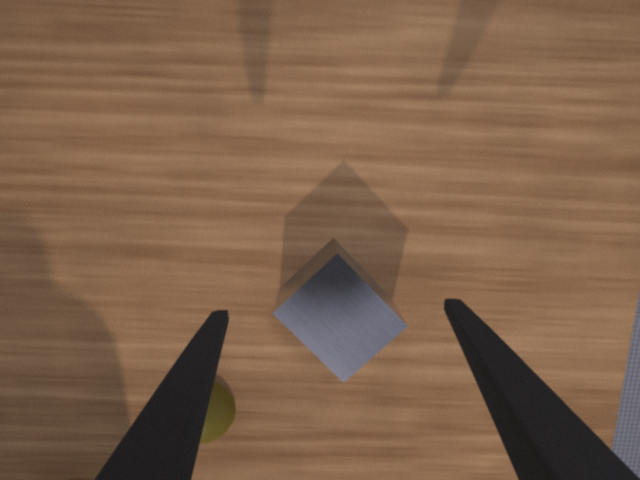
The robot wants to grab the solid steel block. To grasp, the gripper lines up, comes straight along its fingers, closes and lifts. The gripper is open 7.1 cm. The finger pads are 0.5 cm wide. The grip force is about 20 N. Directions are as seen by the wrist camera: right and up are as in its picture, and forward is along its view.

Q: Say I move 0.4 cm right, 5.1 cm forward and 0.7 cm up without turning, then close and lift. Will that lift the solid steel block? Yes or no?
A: No

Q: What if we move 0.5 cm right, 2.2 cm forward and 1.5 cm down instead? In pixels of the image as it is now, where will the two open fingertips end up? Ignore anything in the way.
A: (253, 344) and (440, 334)
